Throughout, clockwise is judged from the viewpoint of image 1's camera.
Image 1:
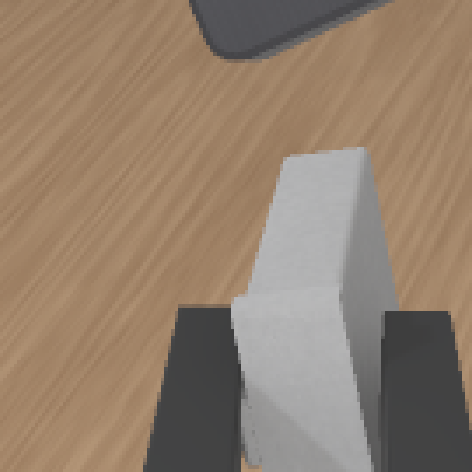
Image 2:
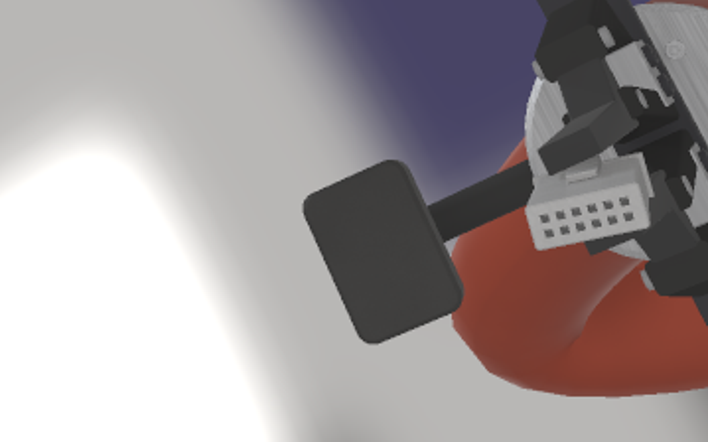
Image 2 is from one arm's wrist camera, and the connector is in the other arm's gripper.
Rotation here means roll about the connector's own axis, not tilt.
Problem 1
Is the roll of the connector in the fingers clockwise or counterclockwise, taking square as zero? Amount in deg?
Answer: Counterclockwise, 12 deg
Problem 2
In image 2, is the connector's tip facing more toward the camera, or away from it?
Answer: Toward
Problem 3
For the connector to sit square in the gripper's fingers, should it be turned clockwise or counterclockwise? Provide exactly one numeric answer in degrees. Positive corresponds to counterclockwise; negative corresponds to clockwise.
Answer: -12
